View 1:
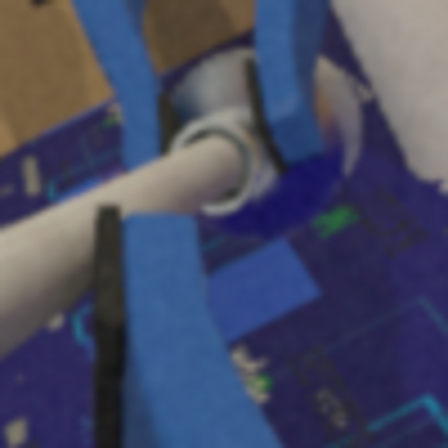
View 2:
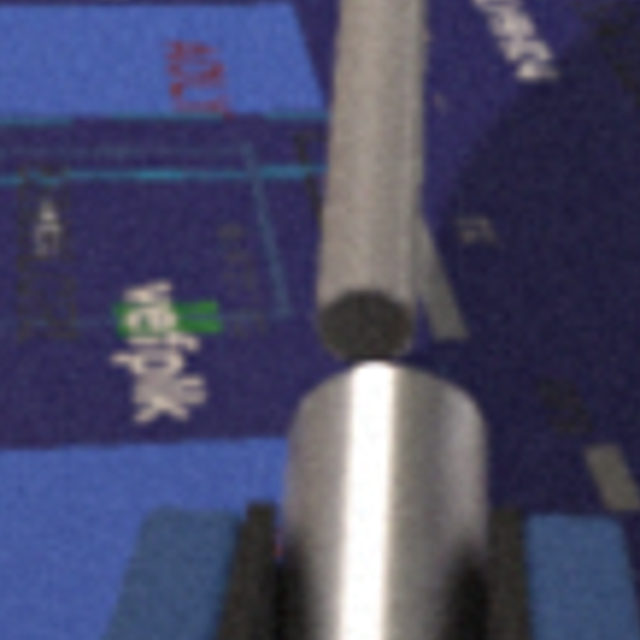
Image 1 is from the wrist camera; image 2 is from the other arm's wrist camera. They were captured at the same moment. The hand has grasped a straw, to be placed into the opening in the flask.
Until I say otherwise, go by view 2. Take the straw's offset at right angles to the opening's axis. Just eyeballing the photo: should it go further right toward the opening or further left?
It should go further right.
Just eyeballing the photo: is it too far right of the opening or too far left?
It's too far left.
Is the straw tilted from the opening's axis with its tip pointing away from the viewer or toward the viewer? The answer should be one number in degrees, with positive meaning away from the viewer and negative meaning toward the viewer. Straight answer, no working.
0
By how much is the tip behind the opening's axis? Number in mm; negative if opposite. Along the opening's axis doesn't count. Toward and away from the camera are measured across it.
-0.4
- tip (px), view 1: (216, 164)
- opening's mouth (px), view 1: (213, 166)
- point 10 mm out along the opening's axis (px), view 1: (205, 171)
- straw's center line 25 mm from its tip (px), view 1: (193, 177)
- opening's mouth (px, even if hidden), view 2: (387, 438)
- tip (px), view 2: (366, 326)
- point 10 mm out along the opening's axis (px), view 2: (391, 337)
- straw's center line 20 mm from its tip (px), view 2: (375, 154)
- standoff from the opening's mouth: 10.6 mm
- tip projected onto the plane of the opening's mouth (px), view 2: (360, 433)
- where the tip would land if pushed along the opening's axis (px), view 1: (224, 159)
